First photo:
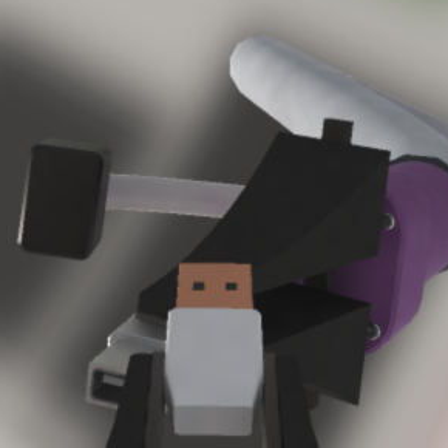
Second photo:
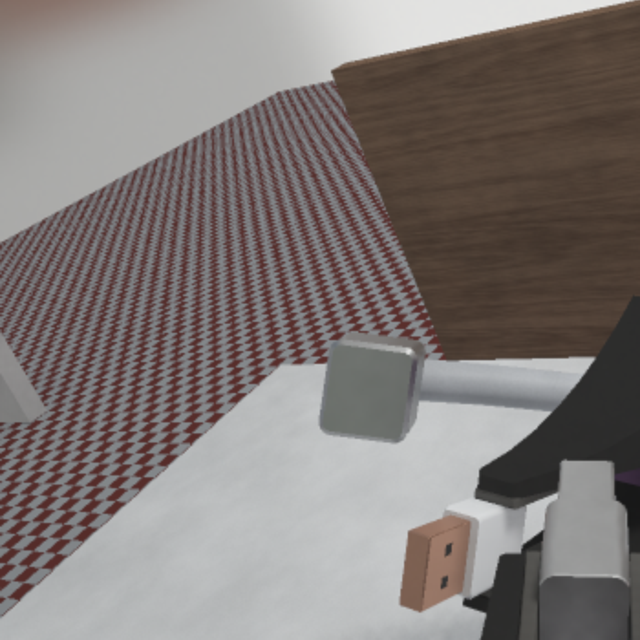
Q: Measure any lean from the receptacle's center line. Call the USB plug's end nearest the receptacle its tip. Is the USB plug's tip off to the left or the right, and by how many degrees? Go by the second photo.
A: The left, 28.3°
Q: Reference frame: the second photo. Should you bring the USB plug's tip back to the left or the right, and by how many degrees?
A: The right, 28.3°
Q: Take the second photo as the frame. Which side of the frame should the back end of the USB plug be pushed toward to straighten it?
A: Left
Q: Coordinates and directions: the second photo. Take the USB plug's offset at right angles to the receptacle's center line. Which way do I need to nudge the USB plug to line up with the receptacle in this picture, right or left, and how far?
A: Right, 24.2 mm
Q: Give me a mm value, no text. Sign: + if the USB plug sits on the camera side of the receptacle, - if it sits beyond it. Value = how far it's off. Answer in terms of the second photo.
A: -20.0
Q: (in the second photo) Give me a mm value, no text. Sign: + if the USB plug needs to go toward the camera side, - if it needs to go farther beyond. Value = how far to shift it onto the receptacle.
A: 20.0
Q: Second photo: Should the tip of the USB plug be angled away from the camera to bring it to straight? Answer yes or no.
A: yes
